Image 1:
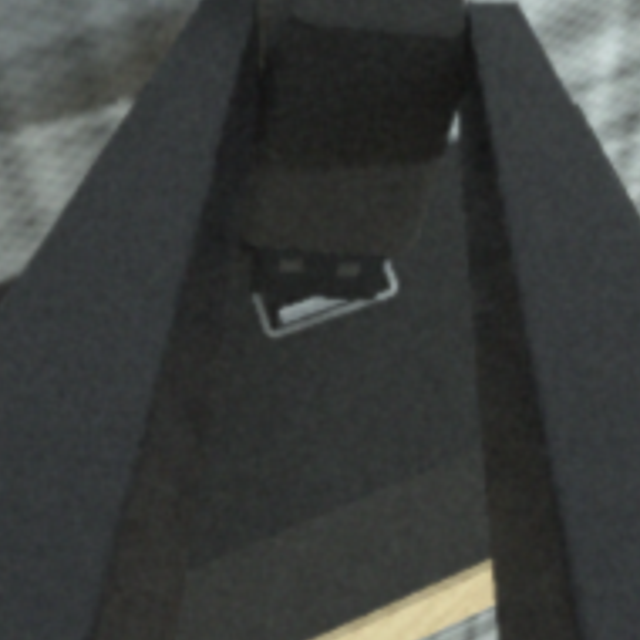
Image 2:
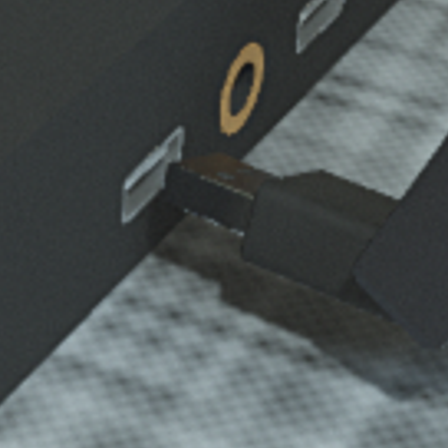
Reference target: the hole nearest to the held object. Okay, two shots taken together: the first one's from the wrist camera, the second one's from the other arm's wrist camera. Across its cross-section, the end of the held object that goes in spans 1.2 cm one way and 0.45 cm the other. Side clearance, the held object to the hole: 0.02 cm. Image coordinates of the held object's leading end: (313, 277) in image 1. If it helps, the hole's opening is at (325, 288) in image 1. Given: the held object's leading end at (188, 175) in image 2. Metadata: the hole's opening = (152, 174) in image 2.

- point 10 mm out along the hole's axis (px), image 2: (231, 202)
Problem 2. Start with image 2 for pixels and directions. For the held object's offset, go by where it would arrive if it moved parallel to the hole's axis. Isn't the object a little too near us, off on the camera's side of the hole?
No
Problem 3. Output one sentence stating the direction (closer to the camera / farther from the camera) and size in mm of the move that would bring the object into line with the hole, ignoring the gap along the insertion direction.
Move it 0.9 mm closer to the camera.
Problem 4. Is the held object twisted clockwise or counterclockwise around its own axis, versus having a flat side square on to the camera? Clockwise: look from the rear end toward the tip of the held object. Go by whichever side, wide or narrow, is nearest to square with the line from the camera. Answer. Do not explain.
counterclockwise
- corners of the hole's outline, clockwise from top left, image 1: (256, 287), (375, 245), (393, 289), (271, 332)
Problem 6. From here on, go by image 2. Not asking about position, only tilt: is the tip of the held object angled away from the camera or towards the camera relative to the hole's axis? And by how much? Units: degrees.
away, 5 deg
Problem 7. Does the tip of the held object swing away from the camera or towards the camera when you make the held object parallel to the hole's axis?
towards
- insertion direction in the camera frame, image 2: [-0.86, -0.30, 0.41]
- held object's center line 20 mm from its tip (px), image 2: (343, 238)
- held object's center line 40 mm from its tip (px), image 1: (375, 10)
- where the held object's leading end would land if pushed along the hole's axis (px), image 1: (312, 297)
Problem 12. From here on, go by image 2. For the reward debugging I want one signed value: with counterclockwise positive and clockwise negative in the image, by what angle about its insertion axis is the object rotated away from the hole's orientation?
-22°
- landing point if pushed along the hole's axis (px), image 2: (158, 165)
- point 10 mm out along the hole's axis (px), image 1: (328, 234)
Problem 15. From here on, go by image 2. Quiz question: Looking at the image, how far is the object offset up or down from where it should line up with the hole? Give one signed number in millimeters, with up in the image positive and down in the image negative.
+1.2 mm
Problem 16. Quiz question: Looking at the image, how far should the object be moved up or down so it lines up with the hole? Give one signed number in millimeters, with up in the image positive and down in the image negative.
-1.2 mm
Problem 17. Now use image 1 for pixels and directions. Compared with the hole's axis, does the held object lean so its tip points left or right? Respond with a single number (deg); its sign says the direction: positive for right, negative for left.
-5
